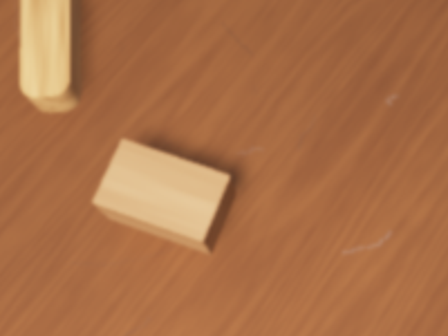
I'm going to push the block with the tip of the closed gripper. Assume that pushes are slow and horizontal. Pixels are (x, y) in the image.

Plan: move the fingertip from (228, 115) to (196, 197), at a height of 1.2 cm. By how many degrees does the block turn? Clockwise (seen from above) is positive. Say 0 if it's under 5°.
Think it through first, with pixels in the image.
In the image, it goes mostly down.
The center of mass is at (167, 198). Projected to the push's height, it's at (165, 194).
The push's line passes right of the center of mass.
Pushing down, right of the center of mass, turns it clockwise.
Answer: 39
